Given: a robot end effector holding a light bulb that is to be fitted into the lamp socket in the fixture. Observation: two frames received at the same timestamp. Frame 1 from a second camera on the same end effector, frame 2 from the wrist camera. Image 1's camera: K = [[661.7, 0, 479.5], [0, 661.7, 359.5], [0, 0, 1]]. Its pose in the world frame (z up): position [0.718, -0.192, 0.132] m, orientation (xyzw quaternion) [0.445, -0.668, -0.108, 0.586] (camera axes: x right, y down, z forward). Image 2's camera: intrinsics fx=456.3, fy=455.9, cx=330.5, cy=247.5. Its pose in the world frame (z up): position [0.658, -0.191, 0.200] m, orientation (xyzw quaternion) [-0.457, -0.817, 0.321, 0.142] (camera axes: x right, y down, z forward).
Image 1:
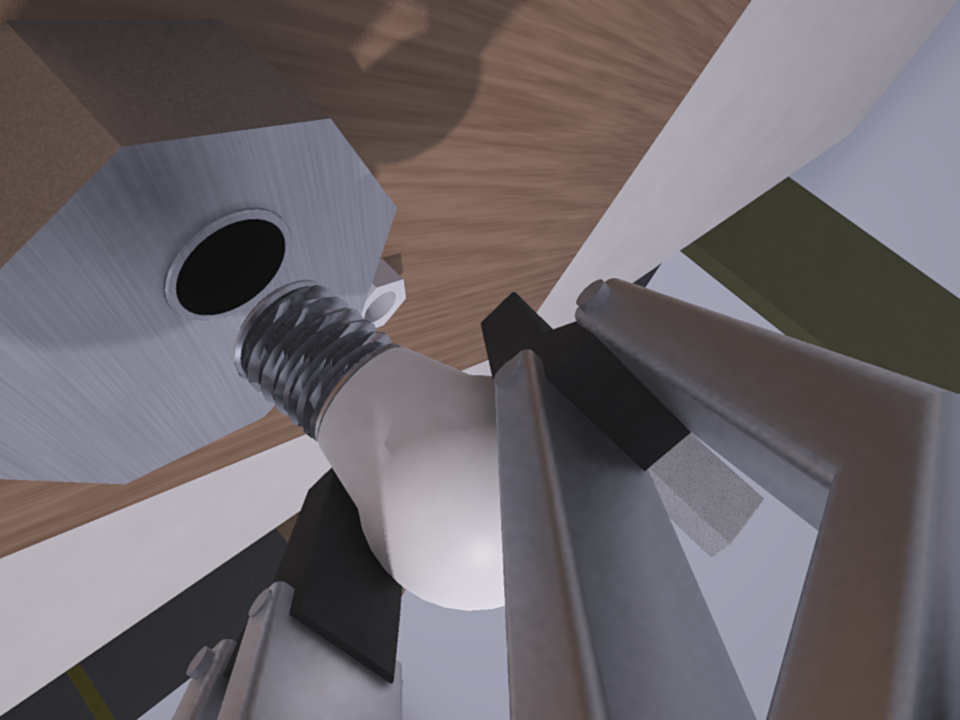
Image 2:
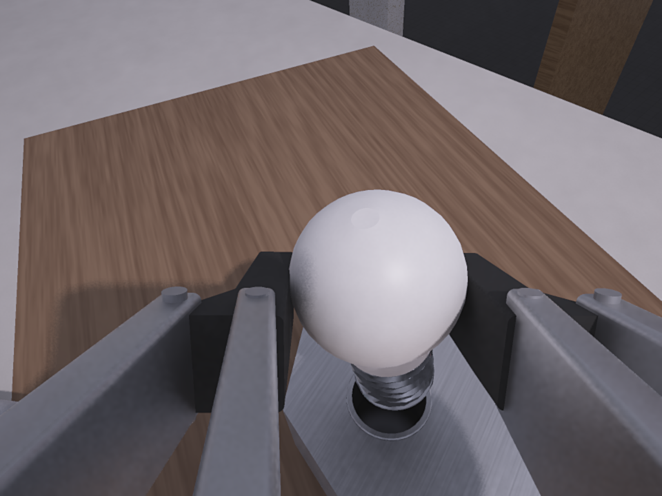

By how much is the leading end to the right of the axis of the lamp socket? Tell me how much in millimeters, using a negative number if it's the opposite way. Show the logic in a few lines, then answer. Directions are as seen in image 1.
Leading end at (281, 328), lamp socket at (233, 269)
Gap along the axis ≈ 18.7 mm
Pushed straight in, it lands at (229, 272)
Its miss has a component of 5.4 px left
Scale that way ≈ 4.67 px/mm
Offset = 5.4 / 4.67 = 1.2 mm
Answer: -1.2

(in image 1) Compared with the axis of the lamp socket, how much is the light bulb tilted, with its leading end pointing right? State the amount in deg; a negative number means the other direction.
-6

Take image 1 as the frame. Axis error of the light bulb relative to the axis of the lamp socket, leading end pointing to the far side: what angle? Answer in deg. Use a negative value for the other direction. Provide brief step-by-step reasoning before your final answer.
If it were straight, the light bulb would be seen about 60° from end-on
It's seen about 57° from end-on
Its back end leans 60 - 57 = 3° to the near side, so its leading end points to the far side
Answer: +3

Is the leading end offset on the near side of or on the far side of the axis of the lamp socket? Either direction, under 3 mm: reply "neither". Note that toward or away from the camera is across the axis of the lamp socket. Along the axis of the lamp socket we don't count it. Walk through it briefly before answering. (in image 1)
Image 1: leading end at (281, 328), lamp socket at (233, 269)
Image 2: leading end at (394, 373), lamp socket at (388, 395)
Let g be the gap along the axis, d the offset away from image 1's camera, and s the offset to the right in image 1
s ≈ -1.2 mm
In image 1 it looks 15.1 mm out along the axis: 0.81 g + 0.59 d = 15.1
In image 2 it looks 7.3 mm out along the axis: 0.39 g + 0.9 d + 0.18 s = 7.3
Solving: g = 18.4 mm, d = 0.4 mm
Answer: neither

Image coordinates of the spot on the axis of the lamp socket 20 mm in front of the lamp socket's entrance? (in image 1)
(288, 328)

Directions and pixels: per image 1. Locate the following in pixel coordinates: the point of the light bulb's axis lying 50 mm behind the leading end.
(459, 477)

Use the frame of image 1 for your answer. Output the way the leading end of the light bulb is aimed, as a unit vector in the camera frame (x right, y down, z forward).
[-0.76, -0.57, 0.32]

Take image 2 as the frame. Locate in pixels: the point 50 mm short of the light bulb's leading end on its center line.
(377, 285)

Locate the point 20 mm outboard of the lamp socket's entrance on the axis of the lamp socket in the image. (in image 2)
(390, 370)

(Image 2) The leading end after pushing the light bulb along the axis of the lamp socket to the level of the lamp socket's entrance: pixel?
(392, 396)

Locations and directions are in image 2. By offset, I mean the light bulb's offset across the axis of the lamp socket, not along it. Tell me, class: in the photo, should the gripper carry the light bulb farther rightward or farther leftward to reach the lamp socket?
It should carry it farther leftward.

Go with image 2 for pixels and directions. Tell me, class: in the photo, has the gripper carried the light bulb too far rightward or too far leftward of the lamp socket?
It has carried it too far rightward.
